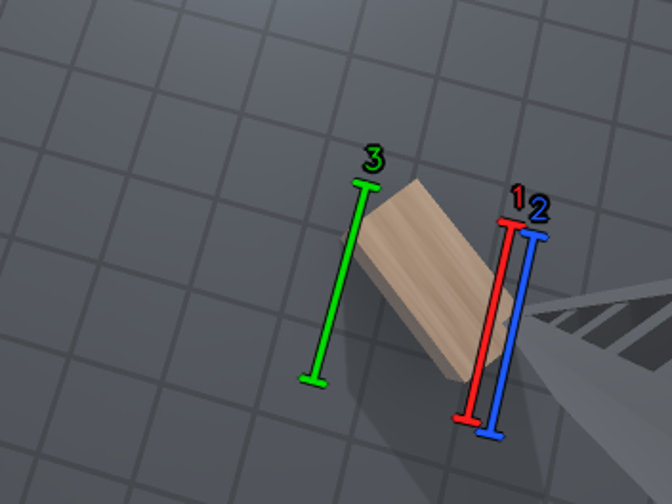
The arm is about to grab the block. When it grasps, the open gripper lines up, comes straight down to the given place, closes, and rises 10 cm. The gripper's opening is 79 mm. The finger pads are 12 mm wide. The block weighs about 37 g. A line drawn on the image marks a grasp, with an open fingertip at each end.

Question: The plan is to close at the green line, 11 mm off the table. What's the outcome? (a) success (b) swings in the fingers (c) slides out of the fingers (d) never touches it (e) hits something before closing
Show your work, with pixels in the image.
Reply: Open fingertips: (313, 381) and (366, 185)
Way in: clear.
The fingers overlap it by 16 mm from their tips.
They meet a corner or a slope.
That's too steep for friction to hold.
Answer: c
